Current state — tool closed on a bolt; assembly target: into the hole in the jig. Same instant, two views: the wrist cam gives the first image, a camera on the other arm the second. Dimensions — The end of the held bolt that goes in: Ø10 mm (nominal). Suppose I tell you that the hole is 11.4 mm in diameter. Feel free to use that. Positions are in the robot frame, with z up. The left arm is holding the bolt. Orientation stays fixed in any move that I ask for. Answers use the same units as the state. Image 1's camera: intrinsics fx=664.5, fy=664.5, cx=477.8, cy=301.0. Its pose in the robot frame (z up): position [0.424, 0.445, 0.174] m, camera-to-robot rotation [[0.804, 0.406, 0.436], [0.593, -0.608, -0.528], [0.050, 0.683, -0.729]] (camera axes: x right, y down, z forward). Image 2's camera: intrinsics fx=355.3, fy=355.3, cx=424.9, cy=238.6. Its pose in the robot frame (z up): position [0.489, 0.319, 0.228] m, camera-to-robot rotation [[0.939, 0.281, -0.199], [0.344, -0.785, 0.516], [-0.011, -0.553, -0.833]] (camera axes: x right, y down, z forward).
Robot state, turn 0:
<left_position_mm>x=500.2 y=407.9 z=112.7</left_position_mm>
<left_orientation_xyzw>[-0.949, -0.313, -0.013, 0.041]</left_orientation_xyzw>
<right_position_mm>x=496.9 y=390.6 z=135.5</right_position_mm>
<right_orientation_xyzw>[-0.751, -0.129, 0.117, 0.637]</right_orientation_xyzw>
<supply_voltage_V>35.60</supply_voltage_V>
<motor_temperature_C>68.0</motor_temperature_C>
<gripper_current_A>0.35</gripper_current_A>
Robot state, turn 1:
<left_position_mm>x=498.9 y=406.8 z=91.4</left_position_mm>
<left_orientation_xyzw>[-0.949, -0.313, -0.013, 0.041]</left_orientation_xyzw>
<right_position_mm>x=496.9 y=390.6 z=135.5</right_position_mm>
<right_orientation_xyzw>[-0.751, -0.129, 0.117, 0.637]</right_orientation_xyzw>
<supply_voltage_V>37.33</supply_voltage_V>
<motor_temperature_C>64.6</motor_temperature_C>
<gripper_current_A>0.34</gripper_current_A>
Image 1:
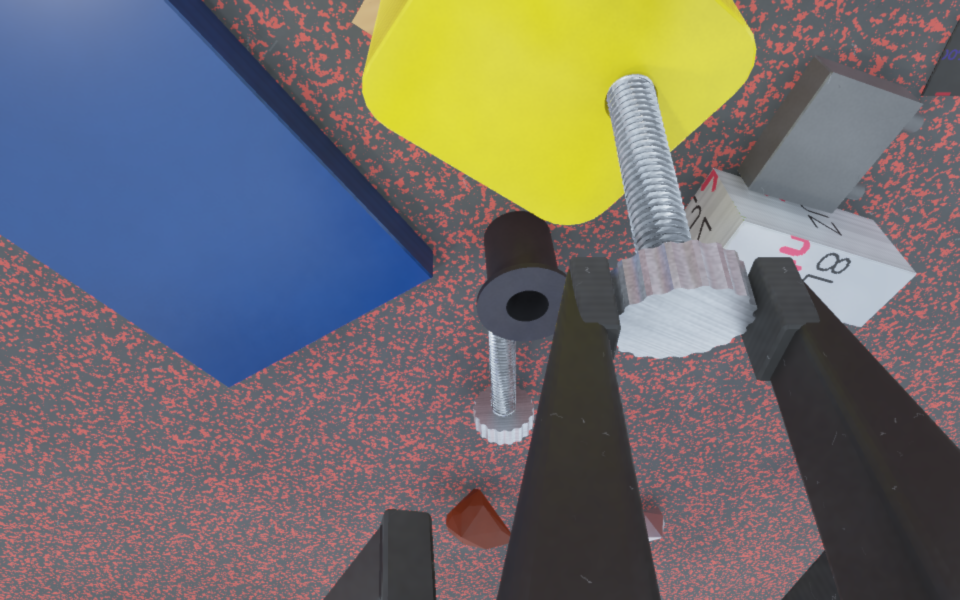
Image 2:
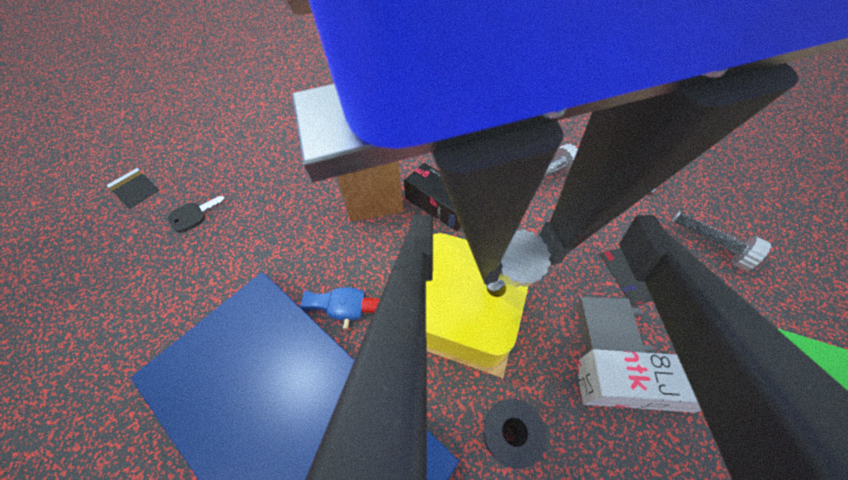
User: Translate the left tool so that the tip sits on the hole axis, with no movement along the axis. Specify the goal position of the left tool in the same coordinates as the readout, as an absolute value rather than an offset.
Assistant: x=501.6 y=404.9 z=91.2

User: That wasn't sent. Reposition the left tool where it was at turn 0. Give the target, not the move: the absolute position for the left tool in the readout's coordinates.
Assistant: x=500.2 y=407.9 z=112.7
